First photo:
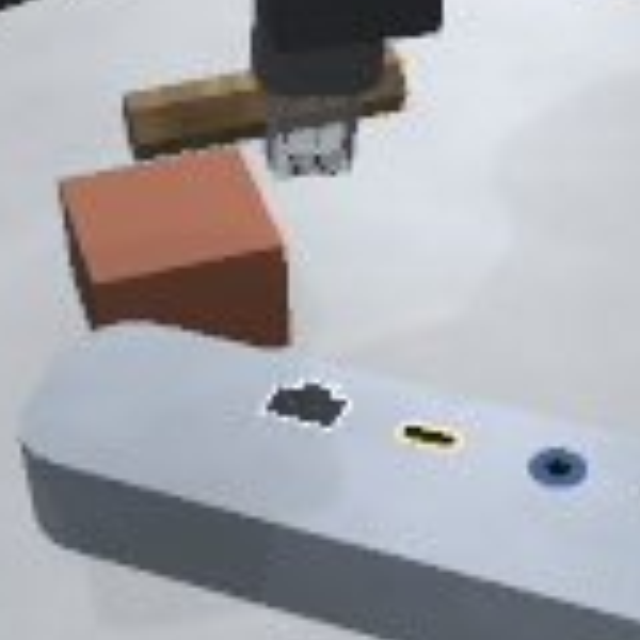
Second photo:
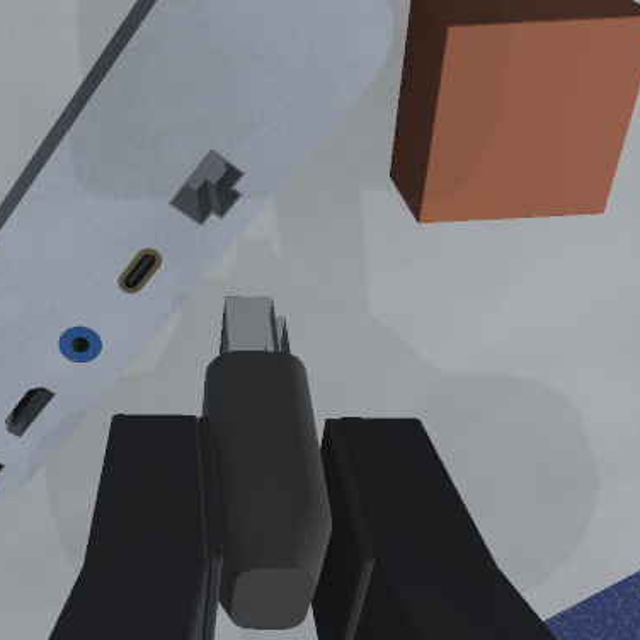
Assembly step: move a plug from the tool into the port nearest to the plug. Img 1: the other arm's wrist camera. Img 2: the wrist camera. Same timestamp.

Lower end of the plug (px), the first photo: [307, 164]
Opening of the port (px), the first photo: [306, 406]
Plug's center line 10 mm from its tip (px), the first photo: [312, 104]
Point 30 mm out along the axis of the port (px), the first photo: [297, 253]
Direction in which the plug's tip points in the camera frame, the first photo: [-0.06, 0.72, 0.69]
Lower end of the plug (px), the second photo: [244, 328]
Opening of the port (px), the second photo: [206, 188]
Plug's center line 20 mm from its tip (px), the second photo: [254, 426]
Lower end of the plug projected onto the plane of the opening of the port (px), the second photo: [219, 202]
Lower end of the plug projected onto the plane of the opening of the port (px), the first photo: [318, 393]

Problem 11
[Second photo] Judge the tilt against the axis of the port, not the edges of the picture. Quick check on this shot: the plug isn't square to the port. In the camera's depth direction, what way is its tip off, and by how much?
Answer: Toward the camera, 6°

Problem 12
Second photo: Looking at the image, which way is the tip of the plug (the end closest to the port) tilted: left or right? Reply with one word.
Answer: right

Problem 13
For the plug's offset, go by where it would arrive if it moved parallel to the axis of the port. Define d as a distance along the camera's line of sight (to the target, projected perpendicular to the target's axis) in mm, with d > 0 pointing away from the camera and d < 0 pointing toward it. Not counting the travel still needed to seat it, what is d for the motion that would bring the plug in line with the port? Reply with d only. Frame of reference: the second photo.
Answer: -3.1

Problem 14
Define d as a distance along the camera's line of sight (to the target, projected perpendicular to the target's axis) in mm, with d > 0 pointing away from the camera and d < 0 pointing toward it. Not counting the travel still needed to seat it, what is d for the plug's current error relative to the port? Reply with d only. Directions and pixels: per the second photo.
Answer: 3.1

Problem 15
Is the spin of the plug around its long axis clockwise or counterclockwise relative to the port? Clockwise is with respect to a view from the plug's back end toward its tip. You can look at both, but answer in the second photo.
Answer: Counterclockwise

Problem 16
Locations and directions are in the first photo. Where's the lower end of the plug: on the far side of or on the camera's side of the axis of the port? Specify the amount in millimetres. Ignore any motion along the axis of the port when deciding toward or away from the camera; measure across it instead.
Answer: 3.0 mm to the far side
